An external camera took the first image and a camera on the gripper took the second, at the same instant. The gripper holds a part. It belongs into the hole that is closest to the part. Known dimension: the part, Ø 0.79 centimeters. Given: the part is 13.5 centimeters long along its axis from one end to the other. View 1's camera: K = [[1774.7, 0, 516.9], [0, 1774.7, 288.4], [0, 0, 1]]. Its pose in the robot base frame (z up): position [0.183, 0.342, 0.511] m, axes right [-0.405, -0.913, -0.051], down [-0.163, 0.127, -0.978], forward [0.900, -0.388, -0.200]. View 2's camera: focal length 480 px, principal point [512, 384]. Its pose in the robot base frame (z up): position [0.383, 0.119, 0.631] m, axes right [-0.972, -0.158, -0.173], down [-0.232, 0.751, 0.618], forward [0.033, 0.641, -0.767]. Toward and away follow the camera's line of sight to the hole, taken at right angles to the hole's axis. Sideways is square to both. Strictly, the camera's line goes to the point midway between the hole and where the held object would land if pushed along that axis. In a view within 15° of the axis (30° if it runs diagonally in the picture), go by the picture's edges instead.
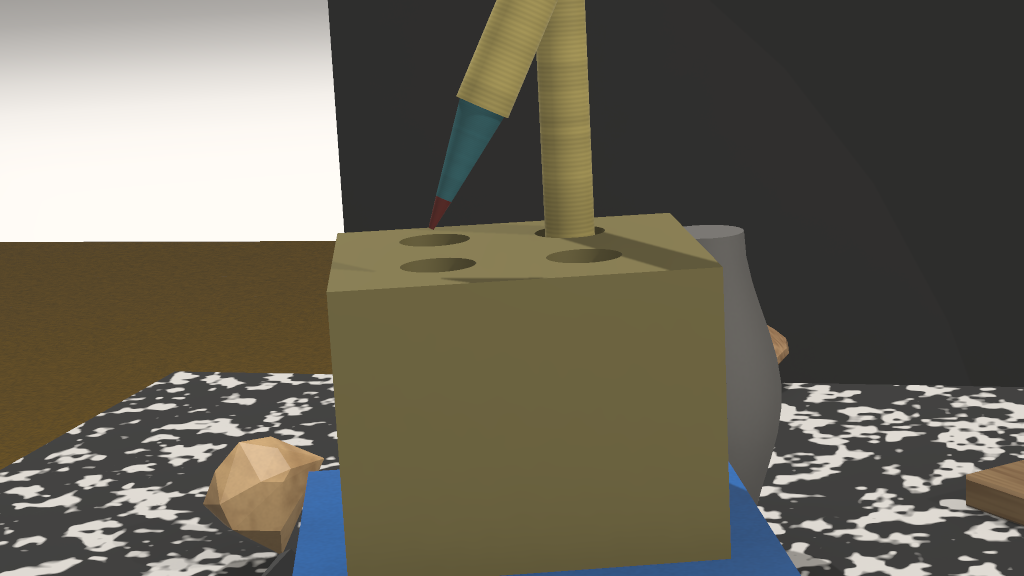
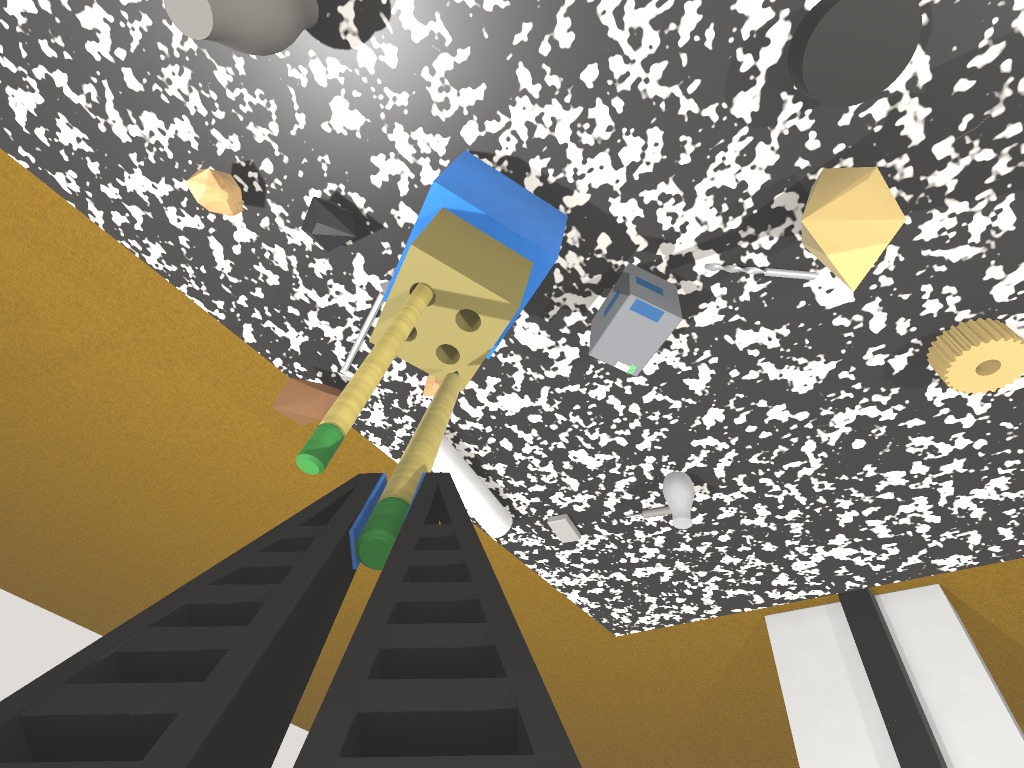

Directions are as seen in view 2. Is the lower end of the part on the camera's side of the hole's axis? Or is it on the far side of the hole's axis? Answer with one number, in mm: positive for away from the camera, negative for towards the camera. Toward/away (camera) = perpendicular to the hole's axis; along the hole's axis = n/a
+1.4
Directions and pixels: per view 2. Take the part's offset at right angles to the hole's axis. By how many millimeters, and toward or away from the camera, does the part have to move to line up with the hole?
1.4 mm toward the camera.
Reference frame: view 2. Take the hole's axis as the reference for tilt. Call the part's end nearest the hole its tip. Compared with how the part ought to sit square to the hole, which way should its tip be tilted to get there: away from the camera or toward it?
Toward it
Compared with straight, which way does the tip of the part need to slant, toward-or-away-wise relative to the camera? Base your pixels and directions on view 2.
Toward the camera
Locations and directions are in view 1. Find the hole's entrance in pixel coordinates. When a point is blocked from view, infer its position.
[438, 265]
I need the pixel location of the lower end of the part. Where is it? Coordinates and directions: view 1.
[431, 228]
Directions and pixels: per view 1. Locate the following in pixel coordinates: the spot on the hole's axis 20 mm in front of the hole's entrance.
[429, 128]
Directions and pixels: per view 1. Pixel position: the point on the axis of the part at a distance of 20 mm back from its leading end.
[486, 97]
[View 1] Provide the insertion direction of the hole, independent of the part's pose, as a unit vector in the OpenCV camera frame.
[0.05, 0.98, 0.20]
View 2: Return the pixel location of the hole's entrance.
[447, 354]
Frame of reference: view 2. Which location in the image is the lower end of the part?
[457, 371]
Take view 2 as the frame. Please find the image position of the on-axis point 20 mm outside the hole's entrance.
[434, 381]
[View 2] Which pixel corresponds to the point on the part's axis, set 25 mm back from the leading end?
[450, 386]
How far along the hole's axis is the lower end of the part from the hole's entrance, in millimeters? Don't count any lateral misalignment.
6.6 mm
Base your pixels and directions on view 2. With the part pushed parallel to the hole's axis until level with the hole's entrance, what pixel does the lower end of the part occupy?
[460, 363]
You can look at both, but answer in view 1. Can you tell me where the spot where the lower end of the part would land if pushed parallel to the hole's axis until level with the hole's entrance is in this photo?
[433, 274]
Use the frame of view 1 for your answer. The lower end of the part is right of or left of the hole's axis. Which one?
Left
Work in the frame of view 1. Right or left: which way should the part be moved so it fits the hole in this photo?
right
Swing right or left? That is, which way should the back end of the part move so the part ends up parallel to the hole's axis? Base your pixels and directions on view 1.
Left
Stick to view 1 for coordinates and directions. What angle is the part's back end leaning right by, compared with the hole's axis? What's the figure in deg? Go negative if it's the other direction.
+26
